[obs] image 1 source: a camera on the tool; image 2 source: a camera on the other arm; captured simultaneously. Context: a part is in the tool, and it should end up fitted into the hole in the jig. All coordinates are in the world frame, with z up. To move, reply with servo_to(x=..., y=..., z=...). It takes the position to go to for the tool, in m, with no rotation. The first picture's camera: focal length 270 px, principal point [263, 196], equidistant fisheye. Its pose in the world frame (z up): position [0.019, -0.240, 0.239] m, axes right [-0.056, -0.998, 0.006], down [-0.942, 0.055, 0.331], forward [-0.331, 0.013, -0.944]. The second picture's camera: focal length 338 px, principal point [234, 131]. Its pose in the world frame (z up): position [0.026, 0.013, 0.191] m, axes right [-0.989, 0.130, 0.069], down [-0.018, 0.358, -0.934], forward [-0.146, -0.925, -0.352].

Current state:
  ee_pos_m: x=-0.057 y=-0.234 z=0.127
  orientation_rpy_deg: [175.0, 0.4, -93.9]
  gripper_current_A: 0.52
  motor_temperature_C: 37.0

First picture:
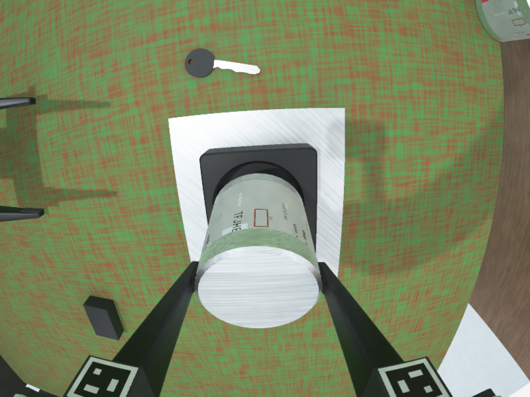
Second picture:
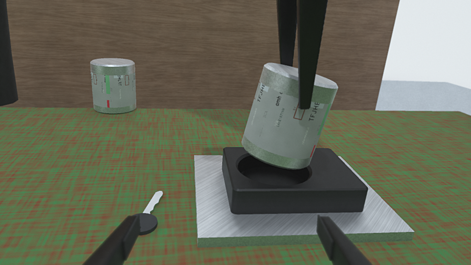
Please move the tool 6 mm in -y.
servo_to(x=-0.057, y=-0.240, z=0.127)
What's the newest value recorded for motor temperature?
37.0 C
